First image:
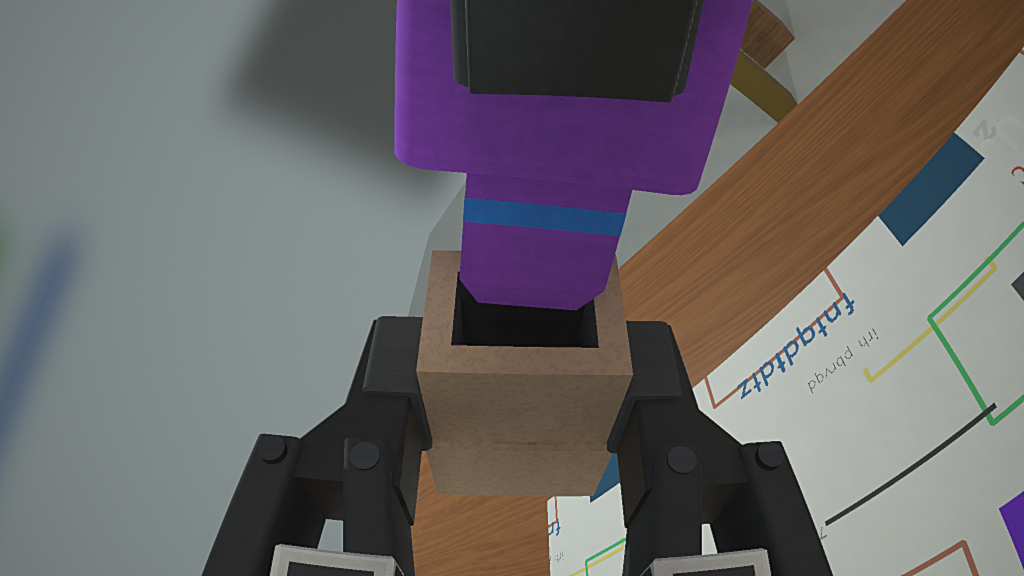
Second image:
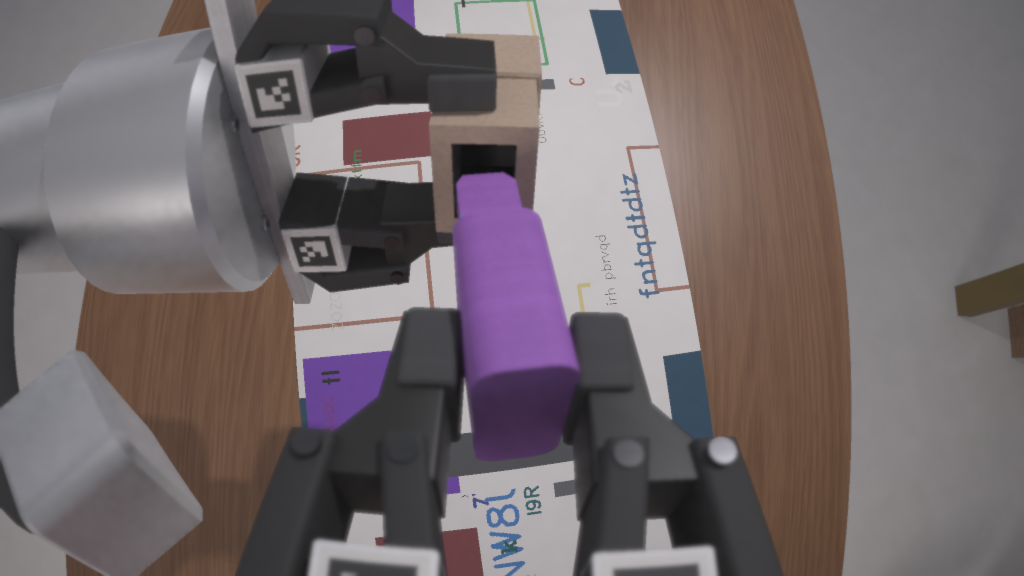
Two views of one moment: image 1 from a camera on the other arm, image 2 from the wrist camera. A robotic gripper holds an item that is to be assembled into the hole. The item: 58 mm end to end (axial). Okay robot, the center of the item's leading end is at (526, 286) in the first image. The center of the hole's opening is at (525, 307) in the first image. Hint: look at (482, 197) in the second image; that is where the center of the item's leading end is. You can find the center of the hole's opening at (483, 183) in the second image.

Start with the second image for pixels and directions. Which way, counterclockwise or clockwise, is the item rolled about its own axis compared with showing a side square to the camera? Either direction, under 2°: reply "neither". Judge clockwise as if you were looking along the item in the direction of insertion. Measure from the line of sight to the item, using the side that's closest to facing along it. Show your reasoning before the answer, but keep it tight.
Across its tip, its midline runs from (463, 199) to (502, 196)
Square to the camera, that would run from (463, 200) to (502, 194)
So it's rolled about 7° clockwise
So: Clockwise

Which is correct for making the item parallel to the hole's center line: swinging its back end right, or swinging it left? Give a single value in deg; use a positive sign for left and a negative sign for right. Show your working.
Tip at (482, 197)
50 mm back along its center line: (514, 383)
If it were straight, that would be at (471, 372)
The difference has a component of 44.7 px right
At about 5.46 px/mm, that's 44.7 / 5.46 = 8.2 mm
Its back end leans asin(8.2 / 50) = 9° that way, so its tip points left
So: +9

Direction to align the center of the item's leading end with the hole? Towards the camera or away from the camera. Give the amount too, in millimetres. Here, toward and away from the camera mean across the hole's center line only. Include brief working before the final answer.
The second image: tip at (482, 197), hole at (483, 183)
The first image: tip at (526, 286), hole at (525, 307)
Let g be the gap along the axis, d the offset away from the second image's camera, and s the offset to the right in the second image
s ≈ 0.0 mm
In the second image it looks 3.4 mm out along the axis: 0.6 g + 0.8 d = 3.4
In the first image it looks 0.1 mm across the axis (right is positive): 1.0 d = 0.1
Solving: g = 5.5 mm, d = 0.1 mm
So: Towards, 0.1 mm

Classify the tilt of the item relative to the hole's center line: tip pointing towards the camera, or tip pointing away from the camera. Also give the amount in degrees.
Towards, 5°
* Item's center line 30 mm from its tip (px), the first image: (555, 109)
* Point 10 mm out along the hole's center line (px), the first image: (527, 267)
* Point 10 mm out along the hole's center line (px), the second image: (482, 208)
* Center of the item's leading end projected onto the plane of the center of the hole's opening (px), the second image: (483, 183)
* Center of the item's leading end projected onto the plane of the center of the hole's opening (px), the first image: (525, 307)

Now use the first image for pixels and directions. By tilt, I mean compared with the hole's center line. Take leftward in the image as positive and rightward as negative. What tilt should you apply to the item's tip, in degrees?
-5°

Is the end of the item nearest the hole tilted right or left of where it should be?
left

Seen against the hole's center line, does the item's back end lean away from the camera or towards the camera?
Away

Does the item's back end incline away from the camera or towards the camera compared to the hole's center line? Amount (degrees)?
Away, 9°
